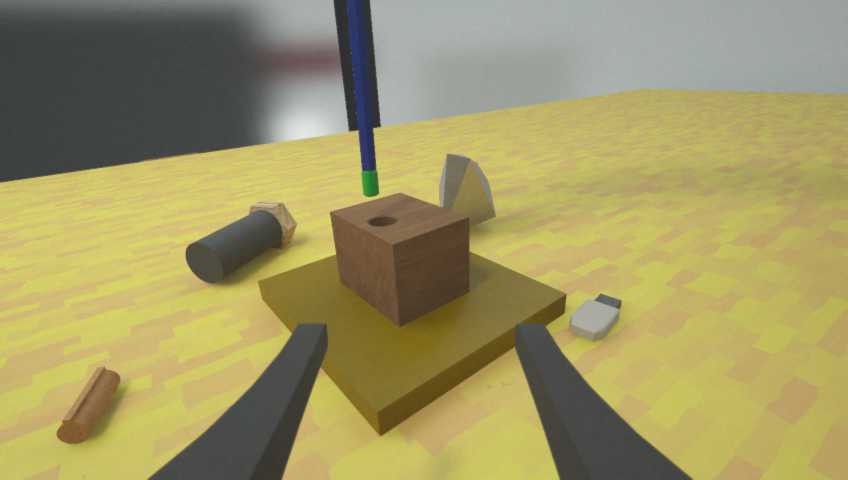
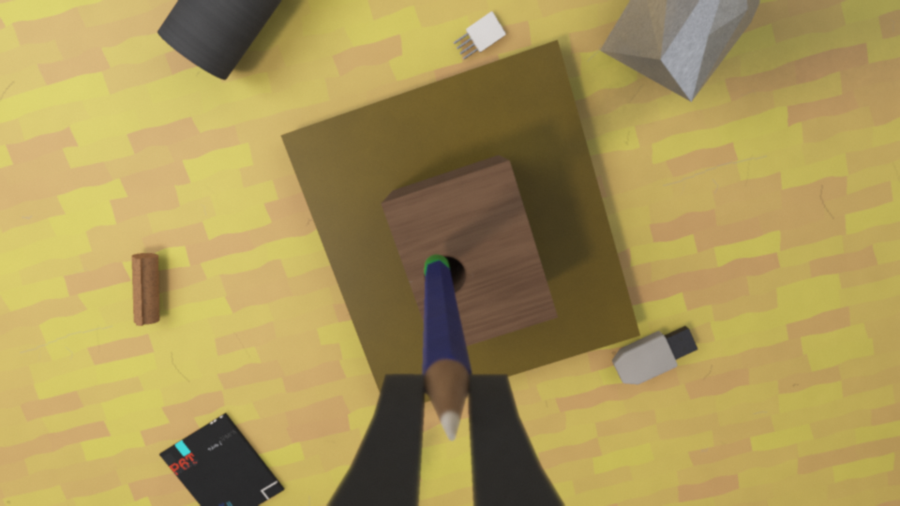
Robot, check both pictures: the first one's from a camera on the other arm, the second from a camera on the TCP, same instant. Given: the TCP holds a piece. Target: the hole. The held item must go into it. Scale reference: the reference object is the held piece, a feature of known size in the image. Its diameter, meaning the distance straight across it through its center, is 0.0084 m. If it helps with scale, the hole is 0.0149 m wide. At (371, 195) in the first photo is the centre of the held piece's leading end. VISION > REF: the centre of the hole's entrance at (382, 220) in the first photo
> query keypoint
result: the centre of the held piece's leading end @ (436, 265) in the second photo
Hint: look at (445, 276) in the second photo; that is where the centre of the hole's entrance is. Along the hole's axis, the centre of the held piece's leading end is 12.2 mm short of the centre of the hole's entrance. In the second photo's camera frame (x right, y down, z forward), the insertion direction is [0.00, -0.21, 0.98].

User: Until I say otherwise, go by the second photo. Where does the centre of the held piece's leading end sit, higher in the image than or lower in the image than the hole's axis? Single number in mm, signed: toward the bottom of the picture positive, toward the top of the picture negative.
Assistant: -6.7
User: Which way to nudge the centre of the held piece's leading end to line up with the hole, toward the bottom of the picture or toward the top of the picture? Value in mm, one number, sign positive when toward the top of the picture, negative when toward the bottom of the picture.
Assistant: -6.7
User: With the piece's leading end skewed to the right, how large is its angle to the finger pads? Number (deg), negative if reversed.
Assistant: -2
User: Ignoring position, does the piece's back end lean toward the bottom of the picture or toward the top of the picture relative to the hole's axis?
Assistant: up
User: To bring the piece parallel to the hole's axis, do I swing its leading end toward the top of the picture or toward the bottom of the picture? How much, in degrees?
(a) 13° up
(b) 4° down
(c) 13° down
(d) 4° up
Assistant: d
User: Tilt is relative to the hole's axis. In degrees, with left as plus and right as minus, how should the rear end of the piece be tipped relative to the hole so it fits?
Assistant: +2°
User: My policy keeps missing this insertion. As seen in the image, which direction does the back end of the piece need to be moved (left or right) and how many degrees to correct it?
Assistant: Left, 2 degrees
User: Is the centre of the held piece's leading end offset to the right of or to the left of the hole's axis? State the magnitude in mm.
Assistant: left, 3.2 mm
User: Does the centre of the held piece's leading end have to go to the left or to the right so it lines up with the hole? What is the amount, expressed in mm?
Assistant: right, 3.2 mm
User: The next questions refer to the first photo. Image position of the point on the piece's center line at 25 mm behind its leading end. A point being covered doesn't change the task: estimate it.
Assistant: (367, 146)
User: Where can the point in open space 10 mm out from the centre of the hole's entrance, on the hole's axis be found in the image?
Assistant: (381, 202)
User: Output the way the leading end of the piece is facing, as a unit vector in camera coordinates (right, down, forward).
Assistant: [0.04, 0.94, 0.34]
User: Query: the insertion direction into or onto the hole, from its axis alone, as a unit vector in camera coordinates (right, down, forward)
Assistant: [0.05, 0.91, 0.41]
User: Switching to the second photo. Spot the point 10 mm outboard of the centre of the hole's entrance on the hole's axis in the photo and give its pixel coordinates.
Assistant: (445, 283)
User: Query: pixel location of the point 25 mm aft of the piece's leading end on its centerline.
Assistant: (437, 279)
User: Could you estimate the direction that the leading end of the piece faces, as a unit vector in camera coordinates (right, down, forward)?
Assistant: [-0.04, -0.14, 0.99]
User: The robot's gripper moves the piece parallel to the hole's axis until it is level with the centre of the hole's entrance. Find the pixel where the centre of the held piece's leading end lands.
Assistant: (437, 258)
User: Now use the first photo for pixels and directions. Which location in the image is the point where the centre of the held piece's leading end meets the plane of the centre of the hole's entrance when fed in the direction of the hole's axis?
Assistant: (373, 217)
